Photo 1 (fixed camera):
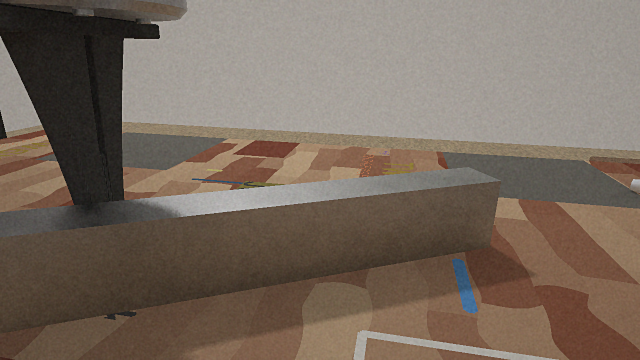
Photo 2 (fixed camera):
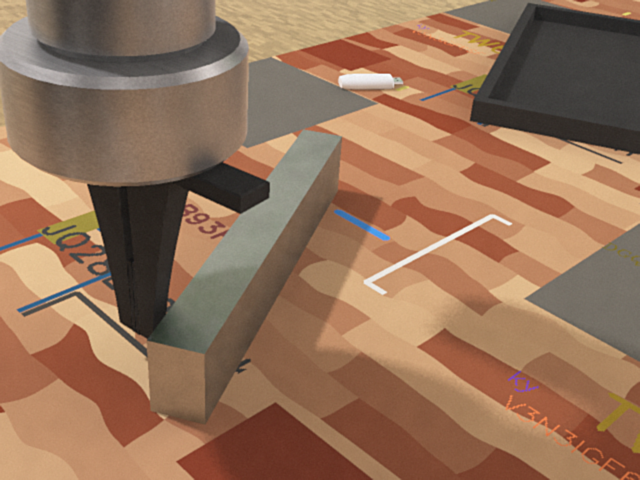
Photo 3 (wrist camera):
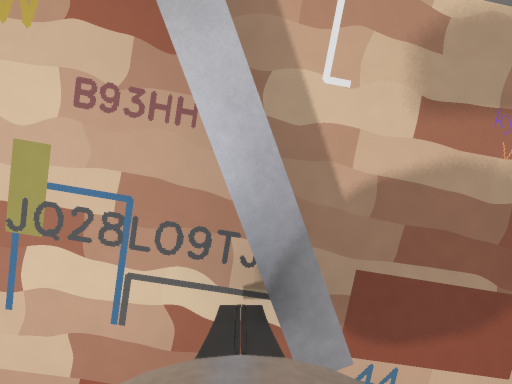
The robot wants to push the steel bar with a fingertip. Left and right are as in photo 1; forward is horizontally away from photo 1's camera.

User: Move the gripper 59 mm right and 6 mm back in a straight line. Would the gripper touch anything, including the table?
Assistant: Yes
